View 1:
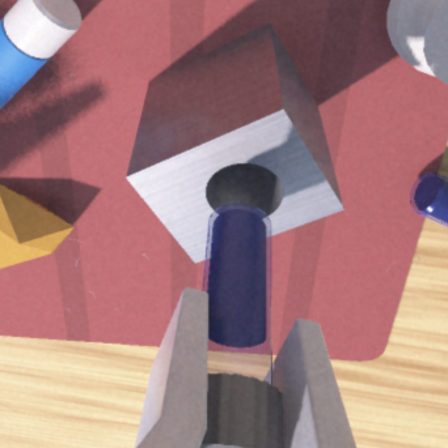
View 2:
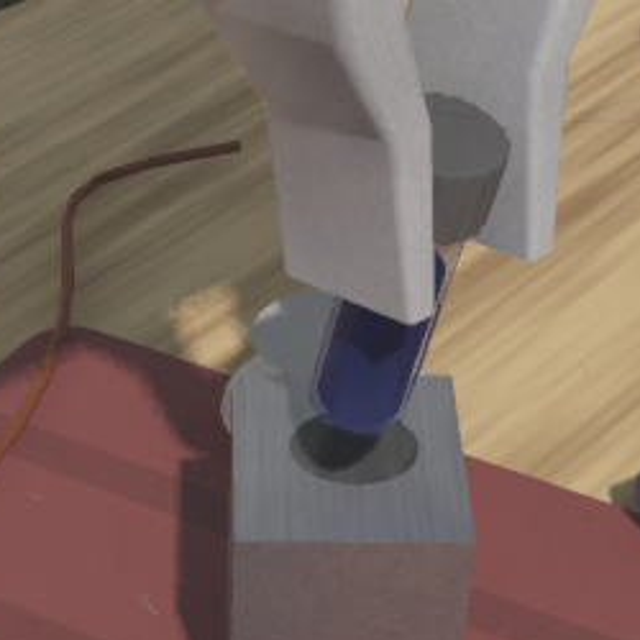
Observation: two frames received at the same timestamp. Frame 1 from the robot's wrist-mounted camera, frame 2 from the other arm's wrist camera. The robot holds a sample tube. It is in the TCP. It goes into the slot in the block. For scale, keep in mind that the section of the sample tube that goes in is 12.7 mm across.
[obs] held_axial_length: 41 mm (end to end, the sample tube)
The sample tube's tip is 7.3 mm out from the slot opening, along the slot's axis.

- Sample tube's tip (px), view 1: (239, 219)
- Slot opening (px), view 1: (244, 193)
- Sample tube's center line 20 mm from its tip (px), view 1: (235, 317)
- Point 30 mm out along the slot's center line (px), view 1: (248, 316)
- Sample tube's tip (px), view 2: (356, 403)
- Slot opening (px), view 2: (354, 446)
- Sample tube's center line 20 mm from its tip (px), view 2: (394, 281)
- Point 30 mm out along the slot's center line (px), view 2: (369, 240)
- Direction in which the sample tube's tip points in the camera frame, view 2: [-0.11, 0.61, 0.78]
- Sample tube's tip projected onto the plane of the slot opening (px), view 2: (352, 451)
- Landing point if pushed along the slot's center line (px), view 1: (239, 194)
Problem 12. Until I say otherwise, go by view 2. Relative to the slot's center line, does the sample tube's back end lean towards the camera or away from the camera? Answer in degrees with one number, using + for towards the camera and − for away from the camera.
+8
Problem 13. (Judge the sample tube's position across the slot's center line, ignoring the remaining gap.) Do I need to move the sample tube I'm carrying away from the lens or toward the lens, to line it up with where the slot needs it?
I need to move it away from the lens.
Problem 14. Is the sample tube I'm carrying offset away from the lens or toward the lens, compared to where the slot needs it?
It's offset toward the lens.
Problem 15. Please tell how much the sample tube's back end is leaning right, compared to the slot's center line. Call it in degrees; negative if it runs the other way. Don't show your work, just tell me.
+10
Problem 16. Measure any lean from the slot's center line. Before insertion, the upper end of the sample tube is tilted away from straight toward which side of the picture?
Right
